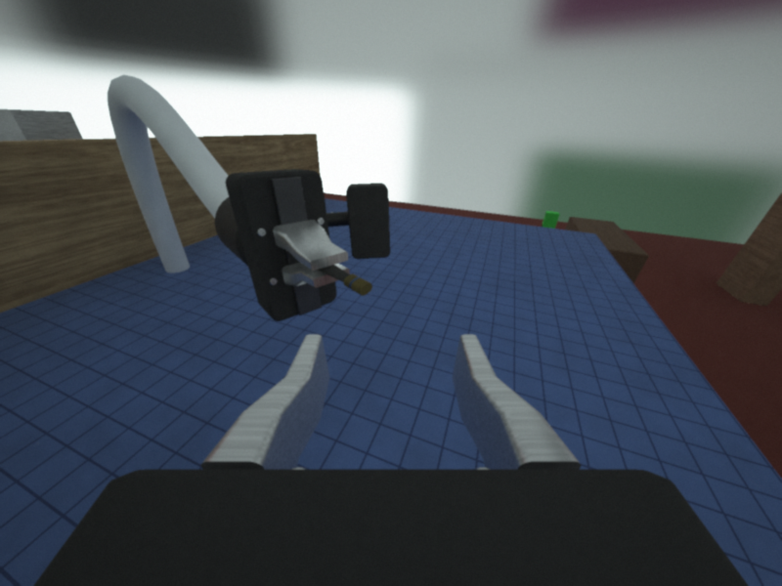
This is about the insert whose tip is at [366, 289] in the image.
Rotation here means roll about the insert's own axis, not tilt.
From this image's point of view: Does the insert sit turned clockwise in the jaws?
no
